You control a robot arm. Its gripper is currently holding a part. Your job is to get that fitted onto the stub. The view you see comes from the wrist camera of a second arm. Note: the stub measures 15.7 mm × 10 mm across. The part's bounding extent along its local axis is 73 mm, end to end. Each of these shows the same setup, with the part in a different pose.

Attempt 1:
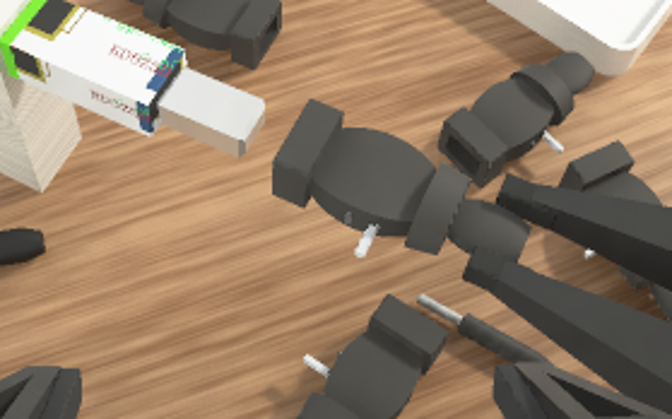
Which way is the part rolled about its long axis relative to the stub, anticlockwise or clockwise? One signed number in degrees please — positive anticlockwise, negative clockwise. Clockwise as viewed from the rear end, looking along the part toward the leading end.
0
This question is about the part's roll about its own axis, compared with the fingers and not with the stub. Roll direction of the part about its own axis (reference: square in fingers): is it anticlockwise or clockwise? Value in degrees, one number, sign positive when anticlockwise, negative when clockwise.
0
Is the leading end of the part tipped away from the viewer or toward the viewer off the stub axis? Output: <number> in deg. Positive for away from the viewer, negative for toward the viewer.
0
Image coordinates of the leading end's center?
(291, 146)

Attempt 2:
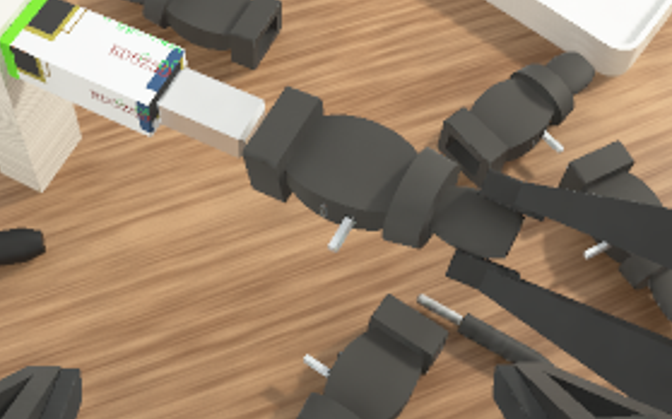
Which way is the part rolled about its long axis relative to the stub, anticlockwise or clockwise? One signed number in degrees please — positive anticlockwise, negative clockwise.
3
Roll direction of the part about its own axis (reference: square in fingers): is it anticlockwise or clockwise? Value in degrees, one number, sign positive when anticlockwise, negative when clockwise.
-31
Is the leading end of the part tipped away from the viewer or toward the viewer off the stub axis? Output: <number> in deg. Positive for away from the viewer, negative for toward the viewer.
9
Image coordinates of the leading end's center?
(269, 137)

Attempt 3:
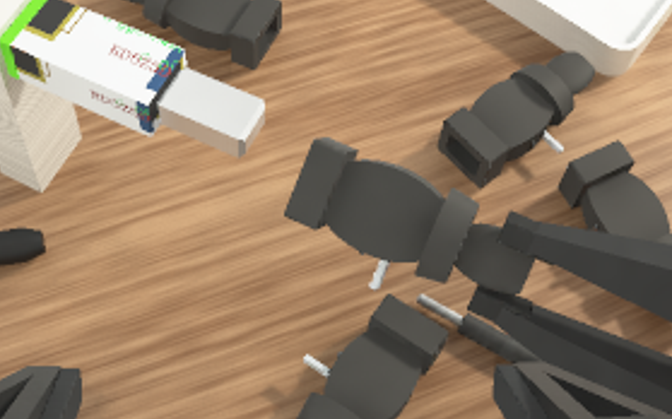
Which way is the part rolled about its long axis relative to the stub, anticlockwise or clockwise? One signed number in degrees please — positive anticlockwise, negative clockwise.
38
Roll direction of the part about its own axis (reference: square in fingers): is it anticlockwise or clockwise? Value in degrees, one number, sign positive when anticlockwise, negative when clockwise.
-16
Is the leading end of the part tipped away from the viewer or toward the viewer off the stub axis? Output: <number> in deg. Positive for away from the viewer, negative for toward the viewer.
0
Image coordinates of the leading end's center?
(305, 175)

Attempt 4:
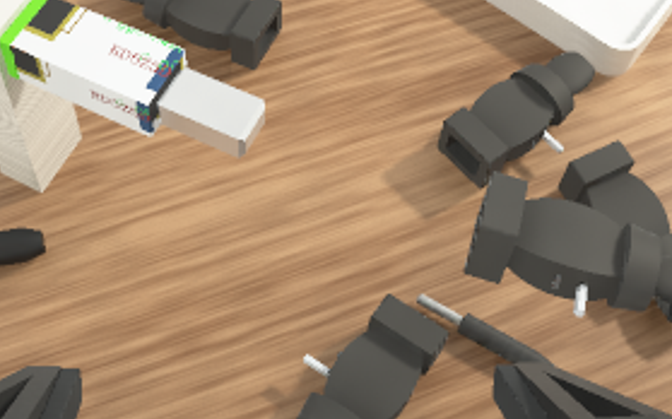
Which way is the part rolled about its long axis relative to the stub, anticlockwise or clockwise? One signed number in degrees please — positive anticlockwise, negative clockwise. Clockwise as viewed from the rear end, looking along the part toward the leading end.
-17
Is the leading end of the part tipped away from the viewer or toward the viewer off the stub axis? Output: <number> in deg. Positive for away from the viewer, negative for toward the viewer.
-4
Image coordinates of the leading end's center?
(478, 221)

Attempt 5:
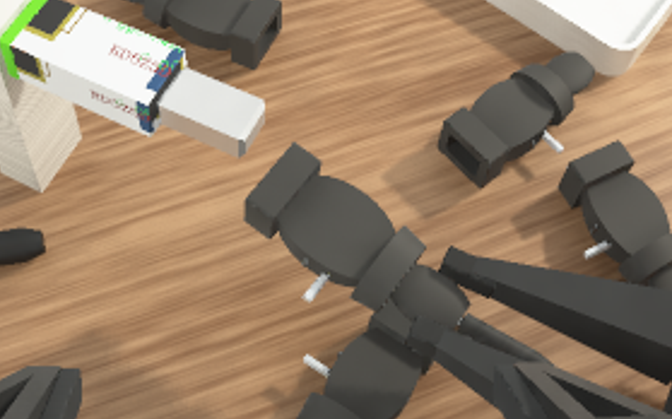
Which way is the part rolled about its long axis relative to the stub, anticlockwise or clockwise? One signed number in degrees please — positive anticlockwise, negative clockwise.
7
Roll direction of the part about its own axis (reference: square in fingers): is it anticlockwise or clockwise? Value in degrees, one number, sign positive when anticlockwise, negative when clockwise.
7
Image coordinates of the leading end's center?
(268, 181)

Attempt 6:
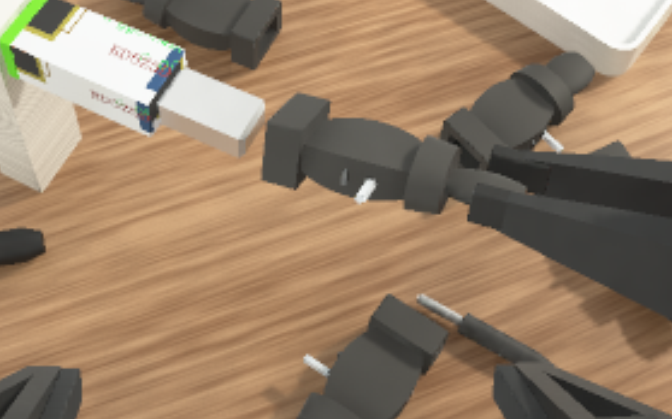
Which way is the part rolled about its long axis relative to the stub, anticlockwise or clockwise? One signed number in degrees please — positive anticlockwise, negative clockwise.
-29
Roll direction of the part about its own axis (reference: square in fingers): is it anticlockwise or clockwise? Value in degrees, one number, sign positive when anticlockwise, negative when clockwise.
0
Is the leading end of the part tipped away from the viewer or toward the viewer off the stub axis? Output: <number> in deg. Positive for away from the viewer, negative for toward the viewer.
3
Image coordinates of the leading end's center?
(279, 135)

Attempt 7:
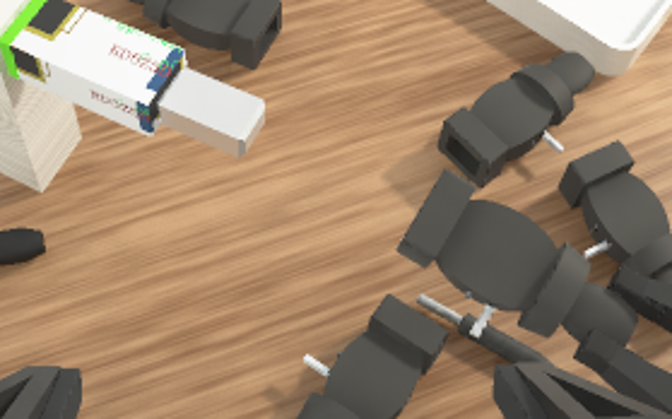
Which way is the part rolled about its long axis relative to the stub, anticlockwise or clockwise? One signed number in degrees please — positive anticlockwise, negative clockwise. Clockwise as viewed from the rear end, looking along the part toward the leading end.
17
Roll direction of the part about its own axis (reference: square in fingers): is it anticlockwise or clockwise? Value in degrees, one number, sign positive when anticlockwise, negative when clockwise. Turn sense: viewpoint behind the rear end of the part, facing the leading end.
17
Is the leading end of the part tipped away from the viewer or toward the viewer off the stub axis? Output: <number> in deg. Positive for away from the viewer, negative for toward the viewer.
-5
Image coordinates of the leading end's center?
(419, 210)

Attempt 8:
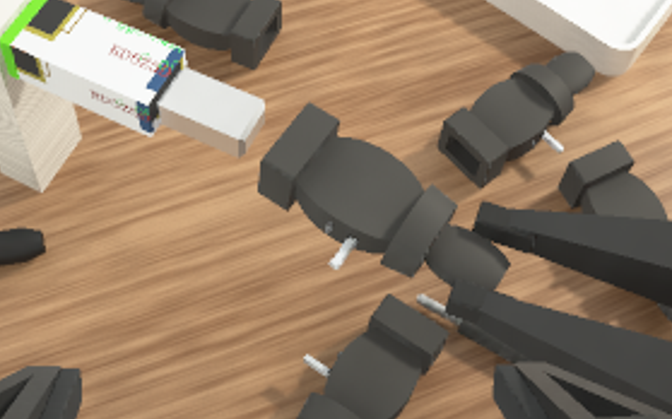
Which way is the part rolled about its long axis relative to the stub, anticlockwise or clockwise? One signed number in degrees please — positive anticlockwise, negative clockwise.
0
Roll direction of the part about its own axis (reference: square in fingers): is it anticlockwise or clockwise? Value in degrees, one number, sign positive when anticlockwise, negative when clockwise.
1
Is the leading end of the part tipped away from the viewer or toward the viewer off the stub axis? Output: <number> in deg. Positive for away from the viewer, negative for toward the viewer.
1
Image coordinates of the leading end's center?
(282, 147)
